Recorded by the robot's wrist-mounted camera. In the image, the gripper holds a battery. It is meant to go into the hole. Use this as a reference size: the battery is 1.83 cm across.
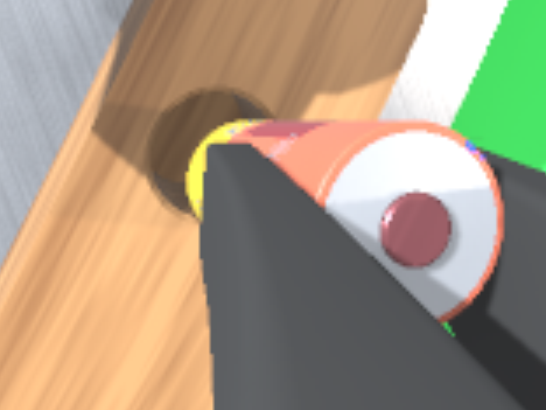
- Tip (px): [245, 180]
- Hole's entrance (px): [215, 157]
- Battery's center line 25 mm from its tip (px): [289, 193]
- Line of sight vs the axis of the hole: 15 degrees
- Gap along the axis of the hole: 8 mm
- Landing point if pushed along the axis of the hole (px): [234, 169]

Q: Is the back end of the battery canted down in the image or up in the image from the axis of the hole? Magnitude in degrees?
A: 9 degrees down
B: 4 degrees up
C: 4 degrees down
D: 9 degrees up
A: D

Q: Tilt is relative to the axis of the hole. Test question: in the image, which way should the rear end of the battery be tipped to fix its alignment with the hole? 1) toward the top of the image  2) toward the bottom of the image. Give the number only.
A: 2

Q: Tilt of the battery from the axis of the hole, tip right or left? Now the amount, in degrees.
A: 0 degrees

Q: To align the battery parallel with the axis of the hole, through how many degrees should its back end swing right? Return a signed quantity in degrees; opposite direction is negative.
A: 0

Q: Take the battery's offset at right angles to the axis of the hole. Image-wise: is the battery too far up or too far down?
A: Too far down

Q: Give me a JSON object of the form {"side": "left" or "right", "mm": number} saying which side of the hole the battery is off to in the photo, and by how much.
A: {"side": "right", "mm": 3}

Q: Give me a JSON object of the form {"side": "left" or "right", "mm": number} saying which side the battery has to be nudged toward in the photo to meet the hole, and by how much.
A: {"side": "left", "mm": 3}
